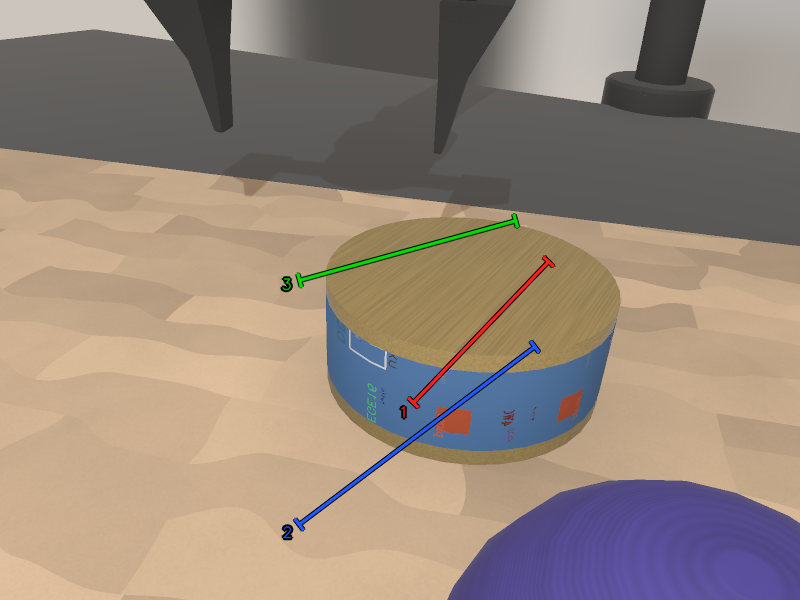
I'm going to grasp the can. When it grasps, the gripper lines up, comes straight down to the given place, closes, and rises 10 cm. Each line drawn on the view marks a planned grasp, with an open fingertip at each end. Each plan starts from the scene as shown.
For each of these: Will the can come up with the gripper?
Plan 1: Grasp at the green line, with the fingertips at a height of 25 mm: No
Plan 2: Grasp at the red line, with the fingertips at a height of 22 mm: Yes
